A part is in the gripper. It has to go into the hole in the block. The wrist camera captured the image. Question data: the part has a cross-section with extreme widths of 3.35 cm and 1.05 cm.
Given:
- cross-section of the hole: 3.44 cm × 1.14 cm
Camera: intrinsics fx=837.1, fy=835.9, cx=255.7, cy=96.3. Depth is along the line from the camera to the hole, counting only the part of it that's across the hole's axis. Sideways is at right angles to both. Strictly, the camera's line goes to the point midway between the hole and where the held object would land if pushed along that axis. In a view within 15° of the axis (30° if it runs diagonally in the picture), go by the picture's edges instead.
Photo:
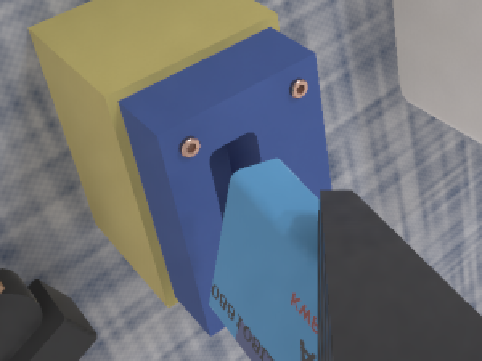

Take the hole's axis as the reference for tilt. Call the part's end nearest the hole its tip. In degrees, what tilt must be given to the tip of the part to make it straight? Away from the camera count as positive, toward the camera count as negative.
+7°

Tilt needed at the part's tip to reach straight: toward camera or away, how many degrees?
Away, 7°

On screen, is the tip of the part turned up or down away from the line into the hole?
up

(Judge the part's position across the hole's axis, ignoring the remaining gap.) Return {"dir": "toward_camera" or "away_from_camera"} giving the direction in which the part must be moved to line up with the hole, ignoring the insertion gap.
{"dir": "away_from_camera"}

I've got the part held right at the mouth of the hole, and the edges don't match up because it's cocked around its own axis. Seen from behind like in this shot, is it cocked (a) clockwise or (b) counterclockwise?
a
